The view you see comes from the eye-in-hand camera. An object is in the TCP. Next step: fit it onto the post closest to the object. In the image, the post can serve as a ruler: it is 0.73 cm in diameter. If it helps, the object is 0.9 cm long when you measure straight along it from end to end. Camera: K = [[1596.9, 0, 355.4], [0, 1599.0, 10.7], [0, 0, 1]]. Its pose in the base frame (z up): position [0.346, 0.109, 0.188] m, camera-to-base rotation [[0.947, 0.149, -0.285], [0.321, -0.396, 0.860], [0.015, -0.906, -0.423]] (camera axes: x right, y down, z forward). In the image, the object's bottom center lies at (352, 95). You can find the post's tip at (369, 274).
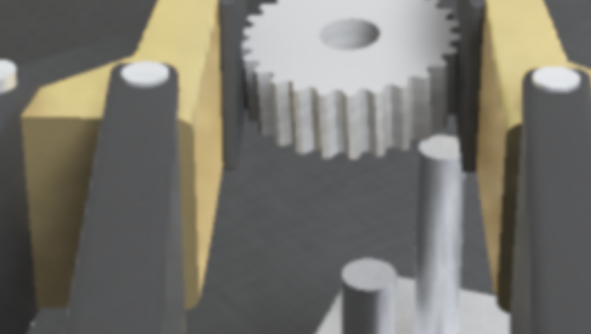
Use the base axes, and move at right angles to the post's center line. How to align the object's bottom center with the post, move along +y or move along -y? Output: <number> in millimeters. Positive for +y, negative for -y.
2.4
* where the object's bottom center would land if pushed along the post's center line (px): (349, 280)
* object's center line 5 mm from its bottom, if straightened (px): (353, 59)
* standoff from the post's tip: 28.2 mm
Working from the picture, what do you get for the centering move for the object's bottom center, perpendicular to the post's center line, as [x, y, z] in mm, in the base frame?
[1.9, 2.4, 0.0]
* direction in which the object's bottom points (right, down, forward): [0.04, 0.86, 0.51]
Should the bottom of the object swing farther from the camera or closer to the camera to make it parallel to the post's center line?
closer
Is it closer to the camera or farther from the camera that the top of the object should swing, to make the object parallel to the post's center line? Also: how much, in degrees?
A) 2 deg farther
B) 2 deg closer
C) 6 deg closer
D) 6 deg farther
D
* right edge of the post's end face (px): (395, 274)
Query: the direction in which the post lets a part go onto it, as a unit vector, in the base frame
[0.00, 0.00, -1.00]
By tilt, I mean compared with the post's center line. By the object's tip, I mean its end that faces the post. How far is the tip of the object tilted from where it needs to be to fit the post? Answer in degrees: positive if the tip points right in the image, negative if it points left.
+3°
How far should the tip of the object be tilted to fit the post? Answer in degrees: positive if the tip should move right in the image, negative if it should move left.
-3°
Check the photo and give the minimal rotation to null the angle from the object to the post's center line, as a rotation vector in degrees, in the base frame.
[-6, 1, 0]
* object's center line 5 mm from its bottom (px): (351, 61)
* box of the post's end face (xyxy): [342, 259, 395, 289]
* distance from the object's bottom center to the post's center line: 3.0 mm
